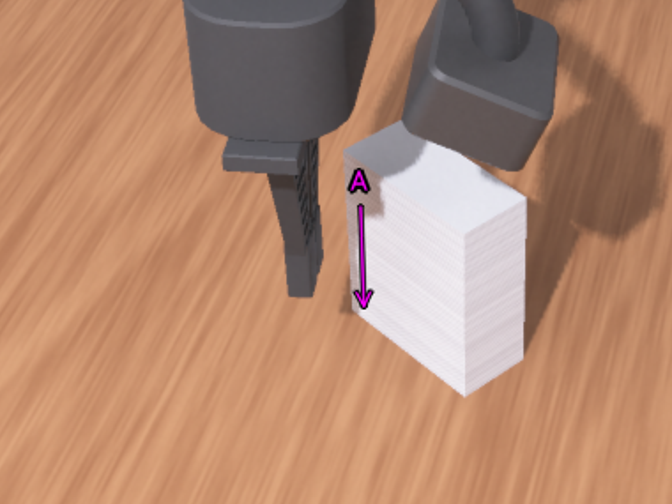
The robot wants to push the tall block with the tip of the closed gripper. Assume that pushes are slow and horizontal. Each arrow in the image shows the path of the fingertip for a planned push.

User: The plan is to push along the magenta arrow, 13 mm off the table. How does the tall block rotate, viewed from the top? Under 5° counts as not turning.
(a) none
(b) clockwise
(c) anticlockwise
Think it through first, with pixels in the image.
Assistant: The push goes from (360, 206) to (363, 306).
In the image, it goes mostly down.
The center of mass is at (434, 256). Projected to the push's height, it's at (435, 307).
The push's line passes left of the center of mass.
Pushing down, left of the center of mass, turns it counterclockwise.
Answer: c
